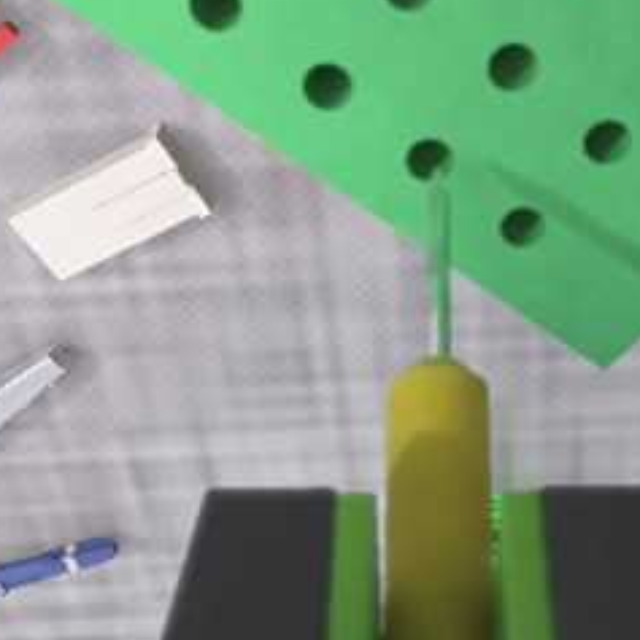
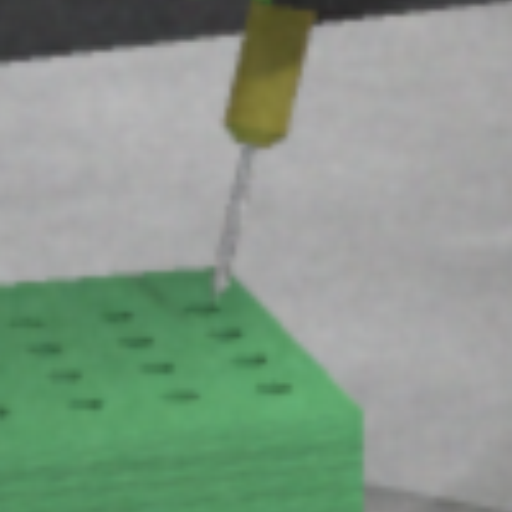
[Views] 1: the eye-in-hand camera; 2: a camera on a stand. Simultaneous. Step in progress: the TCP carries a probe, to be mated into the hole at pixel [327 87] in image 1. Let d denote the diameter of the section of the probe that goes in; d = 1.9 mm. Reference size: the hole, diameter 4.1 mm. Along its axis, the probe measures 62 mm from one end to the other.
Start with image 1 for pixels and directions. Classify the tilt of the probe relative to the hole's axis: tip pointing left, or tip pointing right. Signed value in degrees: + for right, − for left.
-1
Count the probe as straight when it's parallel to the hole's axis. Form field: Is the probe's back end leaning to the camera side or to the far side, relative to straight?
The back end leans 22° to the far side.
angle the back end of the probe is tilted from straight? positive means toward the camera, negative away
-22°
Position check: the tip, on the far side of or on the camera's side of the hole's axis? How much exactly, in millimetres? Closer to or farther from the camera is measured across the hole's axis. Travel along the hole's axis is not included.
Far side, 4.9 mm
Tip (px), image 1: (437, 169)
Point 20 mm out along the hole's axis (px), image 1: (312, 217)
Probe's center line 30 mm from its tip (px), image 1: (438, 509)
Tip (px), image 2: (214, 305)
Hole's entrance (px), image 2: (248, 360)
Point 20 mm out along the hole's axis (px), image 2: (247, 187)
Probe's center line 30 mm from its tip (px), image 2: (273, 48)
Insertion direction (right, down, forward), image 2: [0.02, 0.97, 0.25]
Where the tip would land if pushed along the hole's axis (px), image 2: (214, 336)
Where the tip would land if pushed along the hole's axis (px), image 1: (436, 147)
